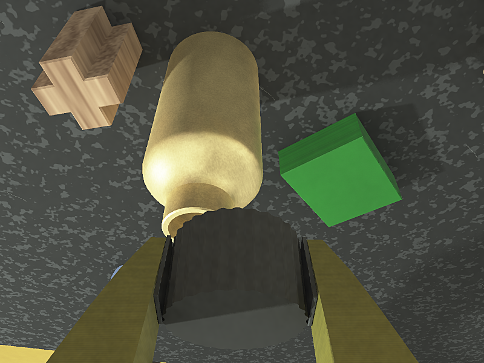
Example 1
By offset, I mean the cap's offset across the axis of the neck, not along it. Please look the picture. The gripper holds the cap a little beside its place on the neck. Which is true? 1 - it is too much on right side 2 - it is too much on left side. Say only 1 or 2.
1
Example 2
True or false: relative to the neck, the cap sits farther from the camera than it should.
False
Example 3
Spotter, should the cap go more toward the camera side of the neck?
No
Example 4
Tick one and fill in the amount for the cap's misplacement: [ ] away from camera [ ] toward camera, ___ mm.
Toward camera, 41.3 mm
